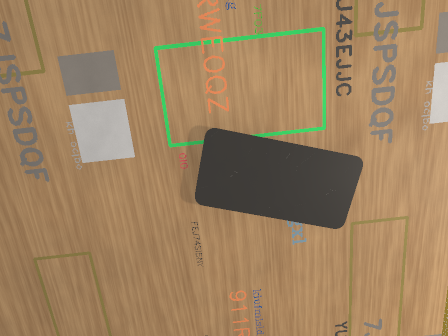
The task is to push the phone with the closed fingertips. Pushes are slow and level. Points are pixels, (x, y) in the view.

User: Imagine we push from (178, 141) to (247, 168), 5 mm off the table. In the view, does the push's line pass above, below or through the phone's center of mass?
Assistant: Through it

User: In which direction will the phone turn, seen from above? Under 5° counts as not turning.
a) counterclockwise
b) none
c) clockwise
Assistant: b
